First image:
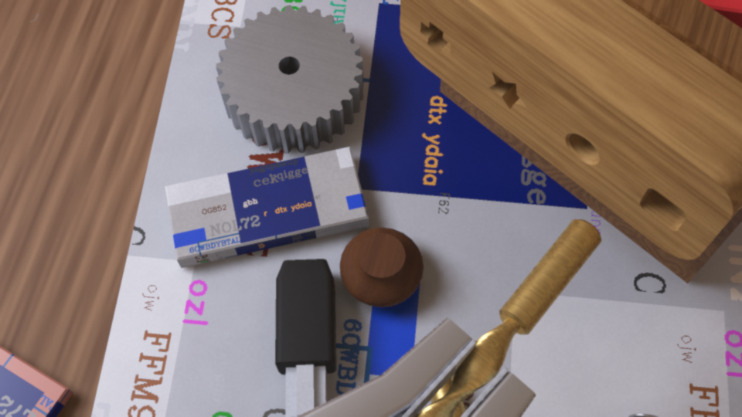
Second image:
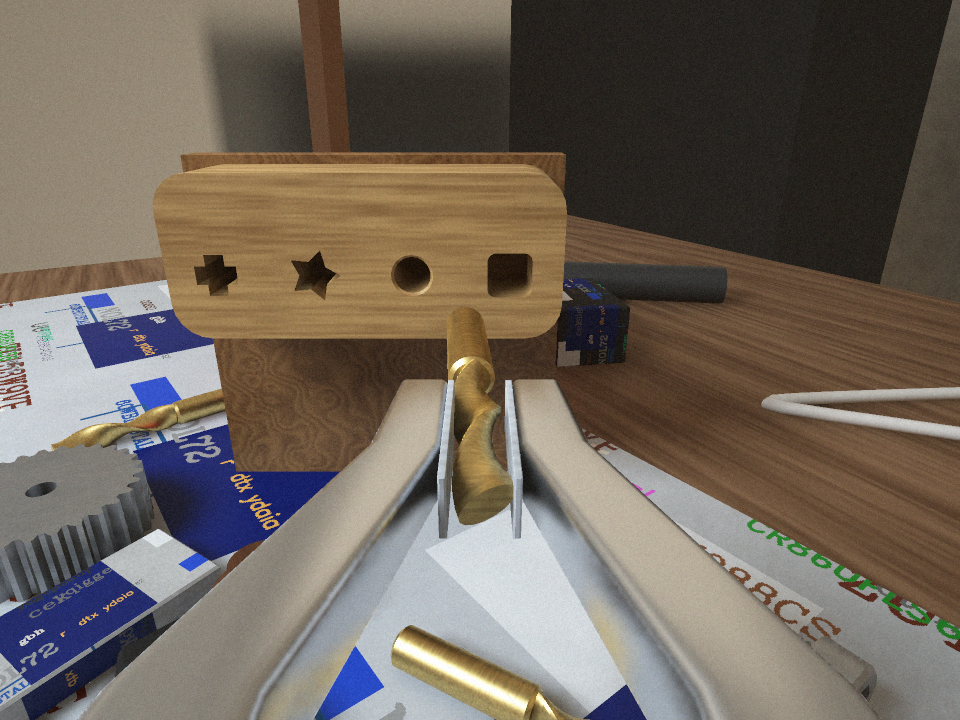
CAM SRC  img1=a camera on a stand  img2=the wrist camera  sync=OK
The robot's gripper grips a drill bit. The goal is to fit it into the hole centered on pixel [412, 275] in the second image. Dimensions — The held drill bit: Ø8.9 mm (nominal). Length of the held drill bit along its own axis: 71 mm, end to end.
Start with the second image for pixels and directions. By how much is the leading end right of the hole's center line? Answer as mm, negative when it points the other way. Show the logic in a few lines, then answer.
Leading end at [465, 324], hole at [412, 275]
Gap along the axis ≈ 12.2 mm
Pushed straight in, it lands at [466, 308]
Its miss has a component of 59.8 px right
Scale that way ≈ 3.98 px/mm
Offset = 59.8 / 3.98 = 15.0 mm
=> 15.0
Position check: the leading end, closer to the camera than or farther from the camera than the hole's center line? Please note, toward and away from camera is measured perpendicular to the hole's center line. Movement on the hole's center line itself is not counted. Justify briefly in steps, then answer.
The second image: leading end at [465, 324], hole at [412, 275]
The first image: leading end at [588, 229], hole at [582, 149]
Let g be the gap along the axis, d the offset away from the second image's camera, and s the offset to the right in the second image
s ≈ 15.0 mm
In the second image it looks 5.7 mm out along the axis: 0.27 g + 0.95 d - 0.17 s = 5.7
In the first image it looks 13.5 mm out along the axis: 0.88 g + 0.47 d + 0.02 s = 13.5
Solving: g = 12.2 mm, d = 5.2 mm
=> Farther
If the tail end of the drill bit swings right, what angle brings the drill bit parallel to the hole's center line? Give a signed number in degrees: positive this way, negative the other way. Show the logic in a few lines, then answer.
Leading end at [465, 324]
50 mm back along its center line: [477, 425]
If it were straight, that would be at [458, 425]
The difference has a component of 18.8 px right
At about 6.17 px/mm, that's 18.8 / 6.17 = 3.0 mm
Its tail end leans asin(3.0 / 50) = 3° that way, so its leading end points left
=> -3
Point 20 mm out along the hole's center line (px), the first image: [531, 202]
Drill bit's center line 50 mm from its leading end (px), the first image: [466, 381]
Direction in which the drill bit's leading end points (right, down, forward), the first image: [0.64, -0.71, 0.30]
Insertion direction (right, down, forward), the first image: [0.69, -0.67, 0.29]
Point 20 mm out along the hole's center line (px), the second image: [402, 299]
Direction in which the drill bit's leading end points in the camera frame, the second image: [-0.06, -0.38, 0.92]
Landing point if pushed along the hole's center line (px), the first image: [618, 196]
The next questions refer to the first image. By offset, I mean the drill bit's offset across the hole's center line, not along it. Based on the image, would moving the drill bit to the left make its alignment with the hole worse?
No
